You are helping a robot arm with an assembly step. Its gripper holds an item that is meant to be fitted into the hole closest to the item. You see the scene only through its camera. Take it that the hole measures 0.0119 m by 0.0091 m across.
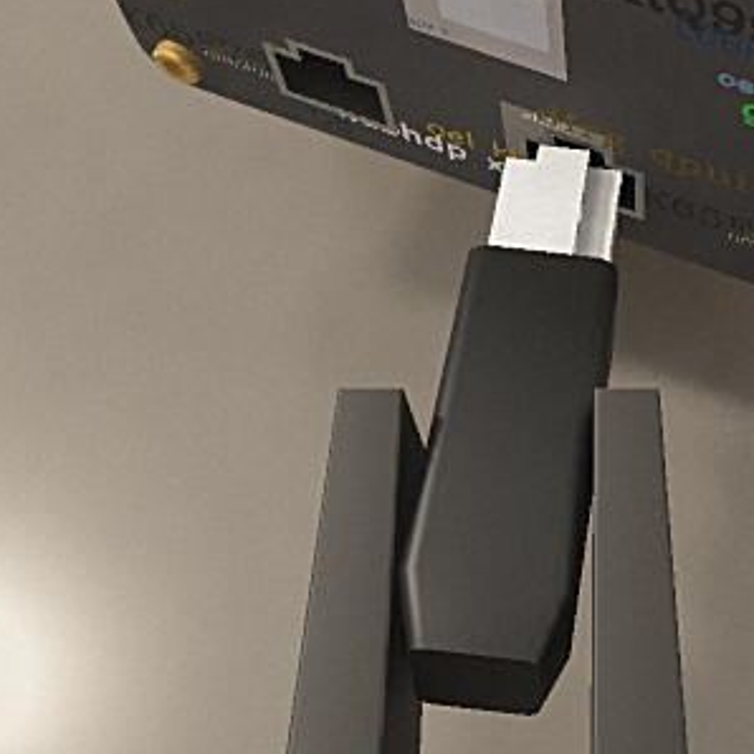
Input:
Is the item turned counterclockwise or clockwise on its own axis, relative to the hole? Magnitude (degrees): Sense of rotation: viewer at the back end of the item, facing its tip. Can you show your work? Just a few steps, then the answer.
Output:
Across its tip, its midline runs from [507, 179] to [620, 192]
Matched to the hole, that would run from [507, 179] to [620, 192]
So it's rolled about 0°
So: 0°
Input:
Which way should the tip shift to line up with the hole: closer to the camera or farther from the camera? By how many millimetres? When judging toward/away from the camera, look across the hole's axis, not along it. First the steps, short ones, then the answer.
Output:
Tip at [563, 186], hole at [581, 175]
Gap along the axis ≈ 2.3 mm
Pushed straight in, it lands at [572, 167]
Its miss has a component of 3.0 px closer to the camera
Scale that way ≈ 4.75 px/mm
Offset = 3.0 / 4.75 = 0.6 mm
So: Farther, 0.6 mm
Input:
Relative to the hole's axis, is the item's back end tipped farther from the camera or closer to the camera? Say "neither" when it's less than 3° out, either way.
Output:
Closer
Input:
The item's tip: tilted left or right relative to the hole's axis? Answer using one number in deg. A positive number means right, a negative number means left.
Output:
-11
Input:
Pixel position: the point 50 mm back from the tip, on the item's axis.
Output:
[487, 618]
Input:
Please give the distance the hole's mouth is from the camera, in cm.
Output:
15.0 cm
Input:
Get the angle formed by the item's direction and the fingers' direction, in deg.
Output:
14°
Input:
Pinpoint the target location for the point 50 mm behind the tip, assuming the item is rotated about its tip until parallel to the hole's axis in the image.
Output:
[353, 628]
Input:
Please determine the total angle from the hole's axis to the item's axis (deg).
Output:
20°
